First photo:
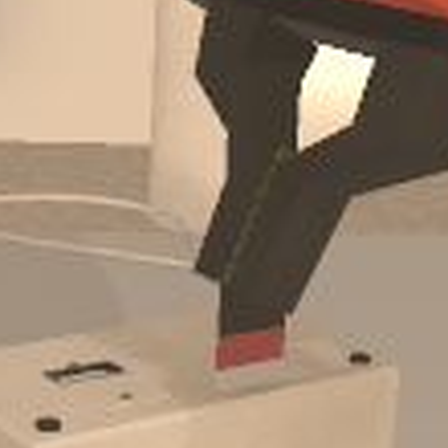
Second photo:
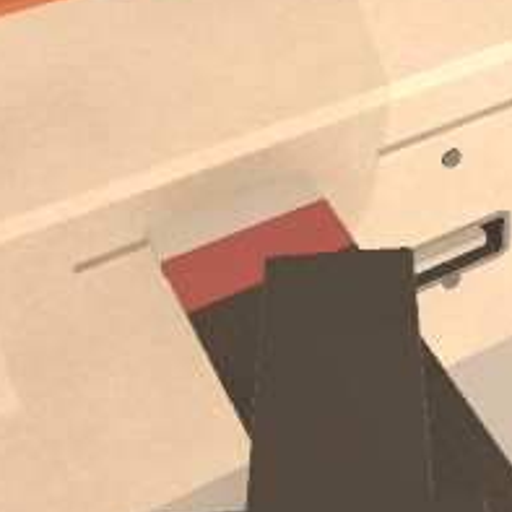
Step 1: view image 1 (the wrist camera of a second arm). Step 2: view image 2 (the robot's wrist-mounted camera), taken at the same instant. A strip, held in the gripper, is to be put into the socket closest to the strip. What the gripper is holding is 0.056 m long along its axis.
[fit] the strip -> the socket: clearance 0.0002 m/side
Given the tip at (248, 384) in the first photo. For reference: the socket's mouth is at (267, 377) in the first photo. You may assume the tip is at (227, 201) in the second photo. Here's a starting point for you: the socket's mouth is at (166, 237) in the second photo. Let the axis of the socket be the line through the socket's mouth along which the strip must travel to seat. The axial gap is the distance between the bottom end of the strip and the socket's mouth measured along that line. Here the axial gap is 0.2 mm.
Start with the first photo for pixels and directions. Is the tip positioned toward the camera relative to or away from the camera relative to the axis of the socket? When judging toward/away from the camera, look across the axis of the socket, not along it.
toward
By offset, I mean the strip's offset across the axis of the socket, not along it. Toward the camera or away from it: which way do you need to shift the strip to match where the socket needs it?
Away
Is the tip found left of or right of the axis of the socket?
left
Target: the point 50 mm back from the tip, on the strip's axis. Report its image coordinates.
(265, 99)
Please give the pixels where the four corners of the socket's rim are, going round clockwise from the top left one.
(232, 383), (298, 370), (301, 371), (236, 385)
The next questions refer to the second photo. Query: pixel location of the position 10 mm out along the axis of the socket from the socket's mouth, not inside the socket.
(209, 318)
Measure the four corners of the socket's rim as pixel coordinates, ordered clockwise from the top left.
(76, 267), (249, 201), (250, 209), (78, 275)
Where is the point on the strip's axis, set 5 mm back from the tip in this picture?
(250, 238)
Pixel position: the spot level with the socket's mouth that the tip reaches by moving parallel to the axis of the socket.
(226, 200)
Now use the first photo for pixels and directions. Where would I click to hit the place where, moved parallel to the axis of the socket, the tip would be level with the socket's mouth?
(248, 385)
